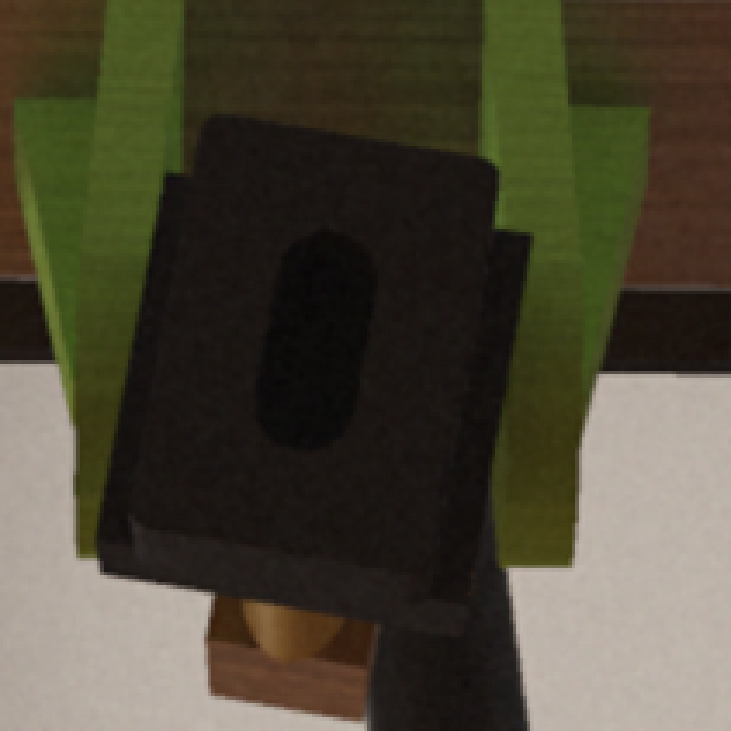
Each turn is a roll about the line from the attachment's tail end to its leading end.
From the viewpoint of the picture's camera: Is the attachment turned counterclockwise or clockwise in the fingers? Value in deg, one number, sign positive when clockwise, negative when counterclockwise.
9
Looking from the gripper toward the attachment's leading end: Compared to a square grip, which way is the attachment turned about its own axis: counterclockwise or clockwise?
counterclockwise
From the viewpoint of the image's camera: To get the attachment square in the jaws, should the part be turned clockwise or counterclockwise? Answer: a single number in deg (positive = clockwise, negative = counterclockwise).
-9
